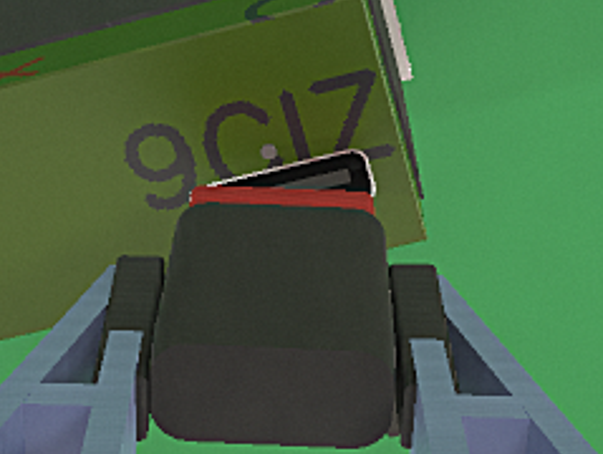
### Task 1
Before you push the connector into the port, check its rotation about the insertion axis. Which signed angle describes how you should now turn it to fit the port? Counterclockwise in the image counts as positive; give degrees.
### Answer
+17°

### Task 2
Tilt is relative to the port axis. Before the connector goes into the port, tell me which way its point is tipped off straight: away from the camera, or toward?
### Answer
Away

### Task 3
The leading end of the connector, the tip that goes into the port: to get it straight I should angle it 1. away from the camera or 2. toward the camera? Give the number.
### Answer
2

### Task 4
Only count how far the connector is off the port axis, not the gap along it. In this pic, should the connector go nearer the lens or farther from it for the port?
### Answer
Farther

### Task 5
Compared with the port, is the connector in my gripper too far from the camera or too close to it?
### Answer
It's too close to the camera.

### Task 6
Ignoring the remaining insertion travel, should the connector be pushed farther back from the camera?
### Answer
Yes.
